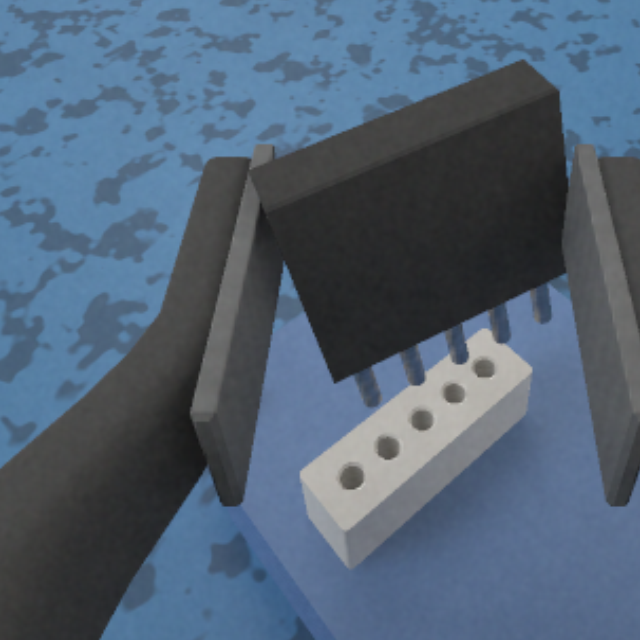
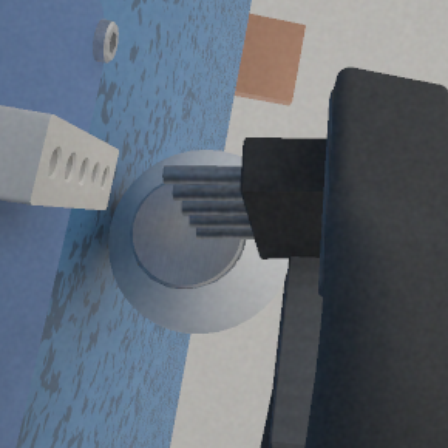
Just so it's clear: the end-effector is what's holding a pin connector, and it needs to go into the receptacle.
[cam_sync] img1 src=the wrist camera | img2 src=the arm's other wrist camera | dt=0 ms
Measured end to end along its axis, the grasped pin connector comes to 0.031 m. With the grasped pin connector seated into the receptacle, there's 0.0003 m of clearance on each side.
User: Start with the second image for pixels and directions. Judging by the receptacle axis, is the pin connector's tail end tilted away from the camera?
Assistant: no
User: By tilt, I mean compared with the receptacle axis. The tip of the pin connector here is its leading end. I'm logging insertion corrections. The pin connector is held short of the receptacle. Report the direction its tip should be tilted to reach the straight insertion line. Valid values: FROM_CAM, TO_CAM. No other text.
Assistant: TO_CAM
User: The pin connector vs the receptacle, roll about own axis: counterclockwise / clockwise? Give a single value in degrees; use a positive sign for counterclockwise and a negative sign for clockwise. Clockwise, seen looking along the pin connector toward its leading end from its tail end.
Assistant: -18
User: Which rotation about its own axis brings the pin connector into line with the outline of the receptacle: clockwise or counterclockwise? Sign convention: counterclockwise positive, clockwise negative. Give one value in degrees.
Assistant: 18
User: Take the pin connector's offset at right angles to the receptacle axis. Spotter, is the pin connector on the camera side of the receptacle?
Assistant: No
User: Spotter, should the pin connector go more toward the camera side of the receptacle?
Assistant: Yes
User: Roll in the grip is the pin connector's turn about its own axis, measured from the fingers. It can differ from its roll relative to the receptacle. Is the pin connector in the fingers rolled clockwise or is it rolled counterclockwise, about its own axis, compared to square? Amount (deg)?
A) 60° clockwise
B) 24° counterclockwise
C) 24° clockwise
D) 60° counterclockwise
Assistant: B
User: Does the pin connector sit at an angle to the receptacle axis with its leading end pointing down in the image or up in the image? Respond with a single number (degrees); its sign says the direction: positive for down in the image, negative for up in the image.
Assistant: 9
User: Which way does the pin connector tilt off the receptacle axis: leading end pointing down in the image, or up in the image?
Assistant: down
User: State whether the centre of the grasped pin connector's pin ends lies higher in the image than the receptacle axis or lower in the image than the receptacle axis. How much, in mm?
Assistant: lower, 2.3 mm
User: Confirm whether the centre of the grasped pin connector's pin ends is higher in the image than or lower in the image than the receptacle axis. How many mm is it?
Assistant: lower, 2.3 mm
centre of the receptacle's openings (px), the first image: (422, 418)
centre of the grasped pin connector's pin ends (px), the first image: (460, 356)
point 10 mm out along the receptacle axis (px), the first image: (422, 368)
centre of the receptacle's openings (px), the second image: (84, 171)
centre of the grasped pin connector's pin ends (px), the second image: (183, 206)
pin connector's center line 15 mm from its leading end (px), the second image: (306, 207)
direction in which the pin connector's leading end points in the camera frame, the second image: [-1.00, -0.01, -0.07]
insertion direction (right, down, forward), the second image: [-0.97, -0.18, -0.15]
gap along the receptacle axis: 11.2 mm
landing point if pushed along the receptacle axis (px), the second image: (87, 192)
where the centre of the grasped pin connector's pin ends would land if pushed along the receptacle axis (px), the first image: (457, 413)
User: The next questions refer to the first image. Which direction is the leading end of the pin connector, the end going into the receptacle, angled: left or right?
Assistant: right
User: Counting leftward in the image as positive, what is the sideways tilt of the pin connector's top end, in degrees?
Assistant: 10°
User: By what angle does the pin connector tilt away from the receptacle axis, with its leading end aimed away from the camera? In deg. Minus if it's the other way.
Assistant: -2
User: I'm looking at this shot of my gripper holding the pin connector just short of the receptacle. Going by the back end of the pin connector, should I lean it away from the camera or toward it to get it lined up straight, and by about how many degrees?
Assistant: Toward the camera, 2°
